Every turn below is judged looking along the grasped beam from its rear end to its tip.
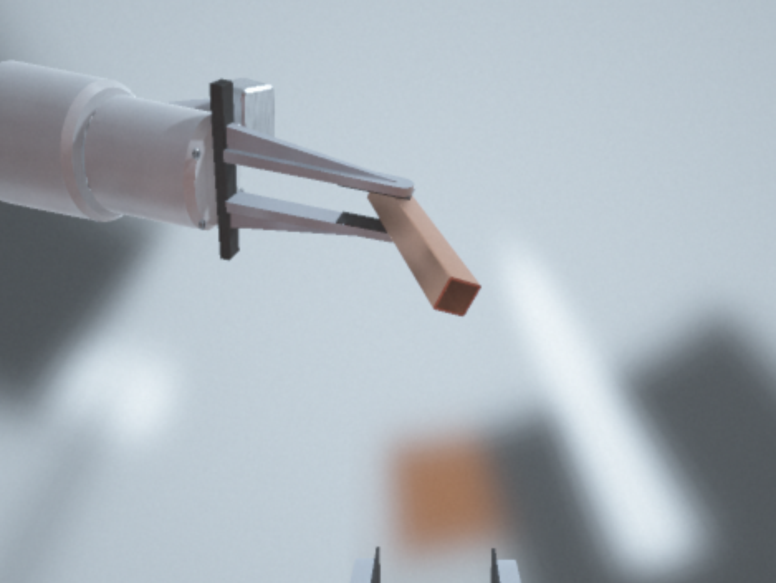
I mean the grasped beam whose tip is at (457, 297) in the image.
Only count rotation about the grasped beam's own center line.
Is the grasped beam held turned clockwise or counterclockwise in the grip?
counterclockwise
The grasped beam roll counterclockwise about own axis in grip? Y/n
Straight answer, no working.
yes
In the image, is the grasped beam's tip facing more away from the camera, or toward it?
toward
